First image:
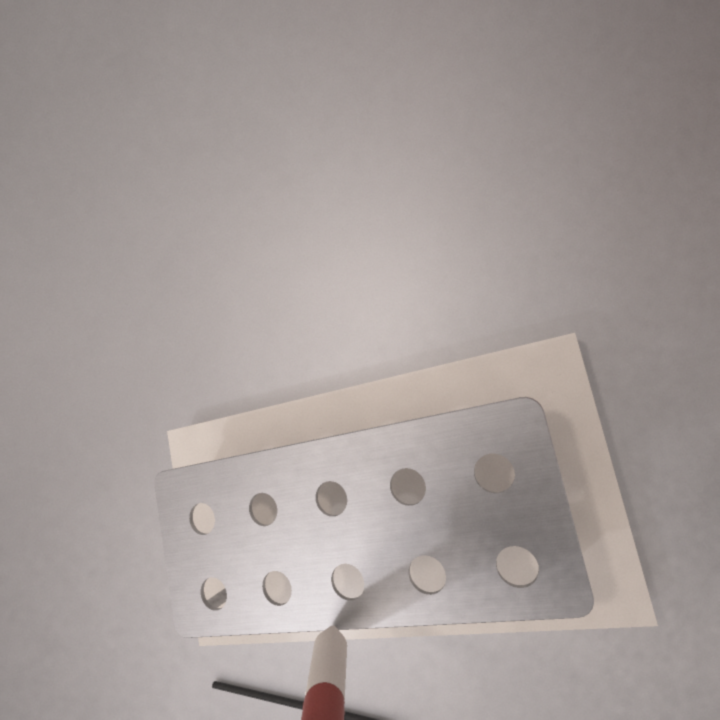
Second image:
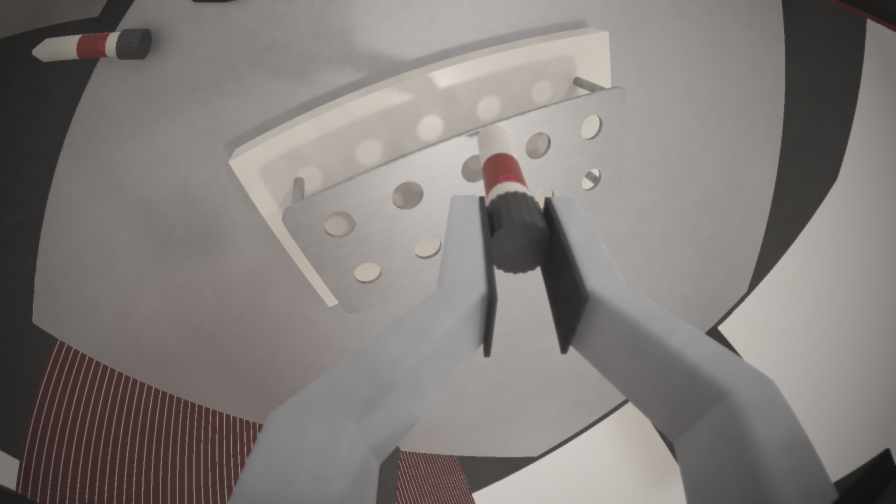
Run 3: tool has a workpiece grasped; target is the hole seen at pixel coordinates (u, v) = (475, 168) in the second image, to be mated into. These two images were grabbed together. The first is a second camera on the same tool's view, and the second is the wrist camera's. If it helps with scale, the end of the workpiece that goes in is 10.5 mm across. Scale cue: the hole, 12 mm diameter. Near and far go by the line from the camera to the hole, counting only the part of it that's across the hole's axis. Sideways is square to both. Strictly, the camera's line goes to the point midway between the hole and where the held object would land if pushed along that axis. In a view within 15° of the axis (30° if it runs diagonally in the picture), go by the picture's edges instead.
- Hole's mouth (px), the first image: (347, 582)
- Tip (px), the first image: (332, 629)
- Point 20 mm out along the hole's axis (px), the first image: (322, 610)
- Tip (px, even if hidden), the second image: (490, 129)
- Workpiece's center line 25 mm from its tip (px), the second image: (497, 157)
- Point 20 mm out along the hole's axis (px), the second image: (498, 194)
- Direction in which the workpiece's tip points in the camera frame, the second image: [0.02, -0.63, 0.77]
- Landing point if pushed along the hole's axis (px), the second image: (489, 128)
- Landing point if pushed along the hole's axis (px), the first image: (333, 627)
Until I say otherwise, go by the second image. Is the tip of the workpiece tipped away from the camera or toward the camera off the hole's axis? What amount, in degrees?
14.8° away
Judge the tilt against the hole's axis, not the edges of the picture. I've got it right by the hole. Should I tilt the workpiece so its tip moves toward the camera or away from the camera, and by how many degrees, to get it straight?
Tip toward the camera, 14.8°
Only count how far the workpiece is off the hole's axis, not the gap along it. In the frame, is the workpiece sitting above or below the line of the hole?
Above
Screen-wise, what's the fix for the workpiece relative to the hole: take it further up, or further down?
Take it further down on the screen.
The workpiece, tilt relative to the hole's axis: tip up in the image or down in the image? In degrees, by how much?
13.4° up
